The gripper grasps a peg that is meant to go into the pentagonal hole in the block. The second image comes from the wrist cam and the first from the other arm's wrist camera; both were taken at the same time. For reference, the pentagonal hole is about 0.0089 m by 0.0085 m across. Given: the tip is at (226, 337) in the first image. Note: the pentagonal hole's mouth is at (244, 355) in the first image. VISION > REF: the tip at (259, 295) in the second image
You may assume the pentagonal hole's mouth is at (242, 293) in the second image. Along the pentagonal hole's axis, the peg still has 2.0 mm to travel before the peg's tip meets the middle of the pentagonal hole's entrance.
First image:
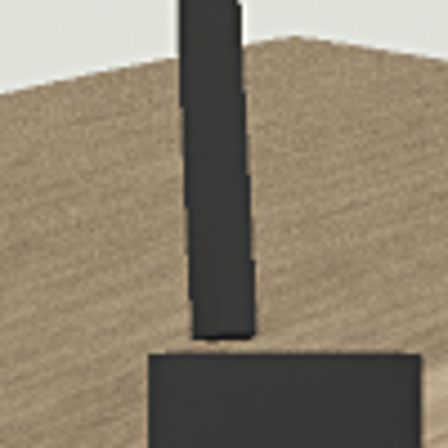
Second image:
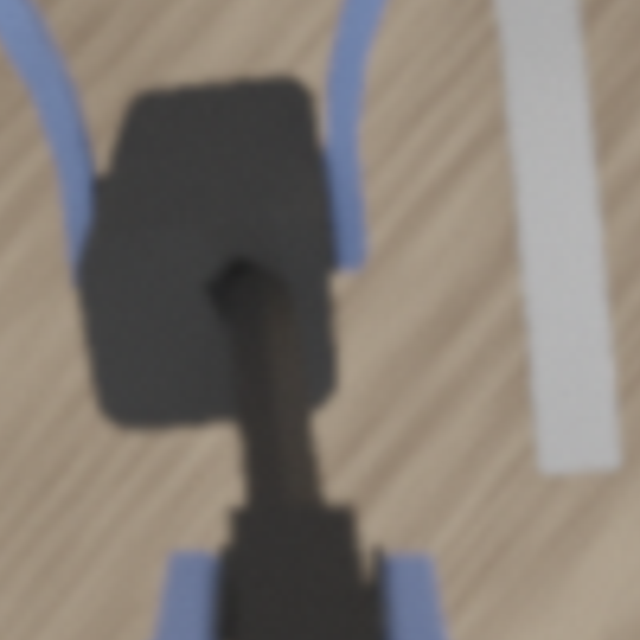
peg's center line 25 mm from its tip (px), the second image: (270, 392)
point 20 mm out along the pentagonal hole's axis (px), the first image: (244, 181)
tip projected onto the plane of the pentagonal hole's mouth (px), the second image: (259, 289)
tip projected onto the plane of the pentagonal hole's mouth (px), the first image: (226, 355)
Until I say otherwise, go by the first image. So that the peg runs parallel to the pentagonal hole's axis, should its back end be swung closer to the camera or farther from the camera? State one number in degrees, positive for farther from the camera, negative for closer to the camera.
-3
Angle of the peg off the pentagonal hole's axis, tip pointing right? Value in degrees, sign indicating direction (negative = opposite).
+3
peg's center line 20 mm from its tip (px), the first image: (217, 166)
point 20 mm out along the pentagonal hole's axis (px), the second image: (238, 361)
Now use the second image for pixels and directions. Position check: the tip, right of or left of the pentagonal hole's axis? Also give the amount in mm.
1.9 mm right
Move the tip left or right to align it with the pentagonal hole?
left
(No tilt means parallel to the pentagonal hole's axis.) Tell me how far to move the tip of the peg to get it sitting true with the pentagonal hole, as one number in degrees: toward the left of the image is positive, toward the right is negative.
-4°
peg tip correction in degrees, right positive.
4
